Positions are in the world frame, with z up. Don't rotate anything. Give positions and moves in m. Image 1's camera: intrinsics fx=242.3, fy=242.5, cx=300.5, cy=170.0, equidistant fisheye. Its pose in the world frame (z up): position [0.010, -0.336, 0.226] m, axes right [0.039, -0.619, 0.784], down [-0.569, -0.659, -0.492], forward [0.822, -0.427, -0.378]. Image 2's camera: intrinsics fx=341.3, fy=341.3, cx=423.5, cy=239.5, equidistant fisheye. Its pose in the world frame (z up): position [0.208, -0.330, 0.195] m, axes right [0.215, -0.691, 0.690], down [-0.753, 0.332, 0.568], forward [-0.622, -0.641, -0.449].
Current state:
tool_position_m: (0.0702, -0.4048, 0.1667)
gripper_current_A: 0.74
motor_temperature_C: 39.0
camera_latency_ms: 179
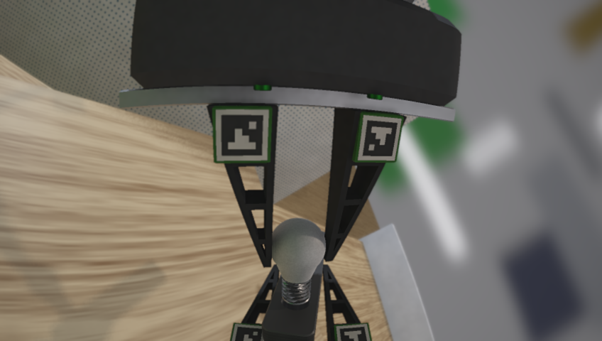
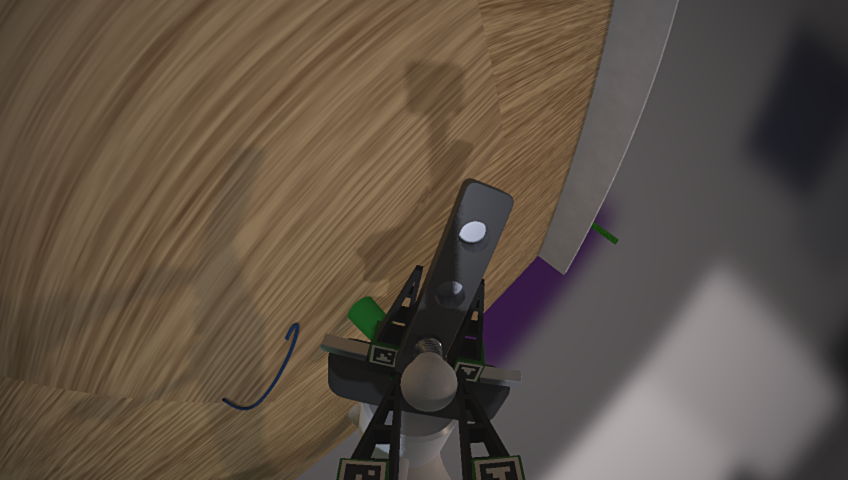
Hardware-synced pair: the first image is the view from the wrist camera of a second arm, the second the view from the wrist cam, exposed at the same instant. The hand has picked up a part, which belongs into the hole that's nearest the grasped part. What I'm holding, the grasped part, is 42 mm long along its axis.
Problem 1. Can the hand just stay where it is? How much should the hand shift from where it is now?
(0.0000, 0.0000, 0.0000)
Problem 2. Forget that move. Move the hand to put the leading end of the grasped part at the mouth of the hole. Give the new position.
(0.0692, -0.4066, 0.1653)
